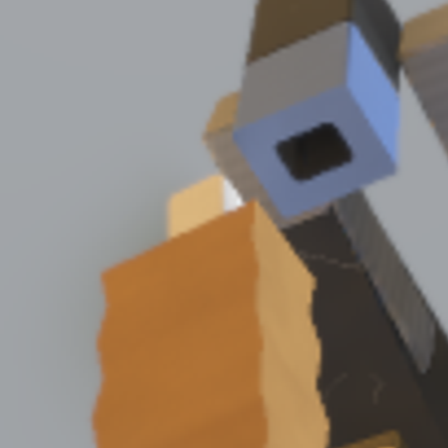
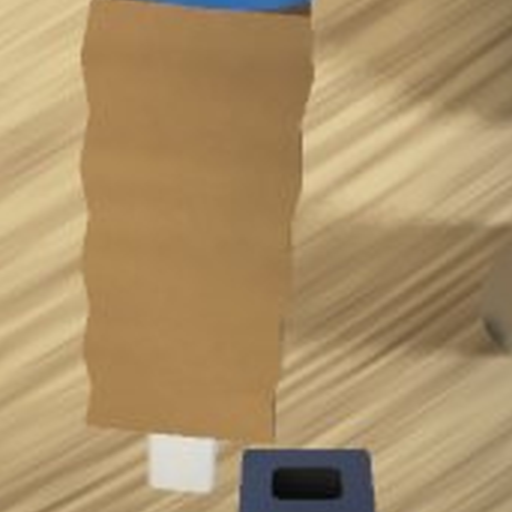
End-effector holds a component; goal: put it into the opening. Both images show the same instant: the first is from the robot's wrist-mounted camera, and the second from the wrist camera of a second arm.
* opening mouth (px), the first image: (314, 152)
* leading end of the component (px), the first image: (205, 200)
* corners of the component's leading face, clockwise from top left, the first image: (166, 197), (221, 170), (245, 203), (190, 229)
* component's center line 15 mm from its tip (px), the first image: (208, 327)
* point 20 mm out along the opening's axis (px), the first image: (297, 310)
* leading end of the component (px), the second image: (181, 474)
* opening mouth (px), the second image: (306, 483)
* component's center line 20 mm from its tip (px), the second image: (188, 287)
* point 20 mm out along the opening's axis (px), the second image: (308, 279)
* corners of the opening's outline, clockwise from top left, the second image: (272, 467), (340, 467), (343, 499), (271, 499)
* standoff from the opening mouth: 0.5 mm
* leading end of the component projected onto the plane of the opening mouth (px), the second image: (182, 479)
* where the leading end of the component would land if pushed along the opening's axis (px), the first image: (206, 196)
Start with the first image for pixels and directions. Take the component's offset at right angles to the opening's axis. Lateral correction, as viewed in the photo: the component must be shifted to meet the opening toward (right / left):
Right
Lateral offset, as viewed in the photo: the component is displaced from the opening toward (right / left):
Left
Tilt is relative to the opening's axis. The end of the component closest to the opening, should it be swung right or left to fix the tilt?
It should be swung right.
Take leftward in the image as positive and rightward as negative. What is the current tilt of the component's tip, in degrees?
8°
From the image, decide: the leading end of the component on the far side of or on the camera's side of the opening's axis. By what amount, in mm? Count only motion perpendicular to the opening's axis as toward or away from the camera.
6.0 mm to the far side
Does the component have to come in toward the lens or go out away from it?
in
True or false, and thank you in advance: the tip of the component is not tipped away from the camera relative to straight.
True
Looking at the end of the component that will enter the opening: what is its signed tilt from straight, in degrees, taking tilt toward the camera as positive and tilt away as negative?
2°
